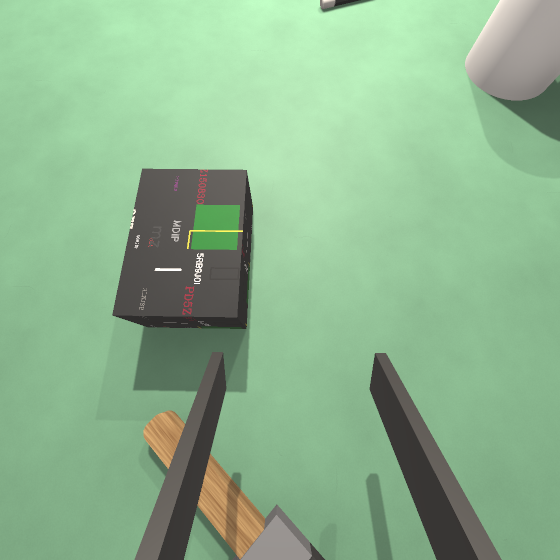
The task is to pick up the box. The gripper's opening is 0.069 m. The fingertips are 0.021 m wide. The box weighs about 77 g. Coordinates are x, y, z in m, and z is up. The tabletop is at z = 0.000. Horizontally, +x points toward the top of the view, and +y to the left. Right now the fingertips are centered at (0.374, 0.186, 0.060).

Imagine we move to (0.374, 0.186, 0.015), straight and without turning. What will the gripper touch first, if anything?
Nothing

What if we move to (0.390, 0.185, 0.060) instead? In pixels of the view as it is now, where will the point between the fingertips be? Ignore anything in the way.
(299, 336)

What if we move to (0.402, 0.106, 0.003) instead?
(407, 327)

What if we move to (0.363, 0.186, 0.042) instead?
(296, 393)
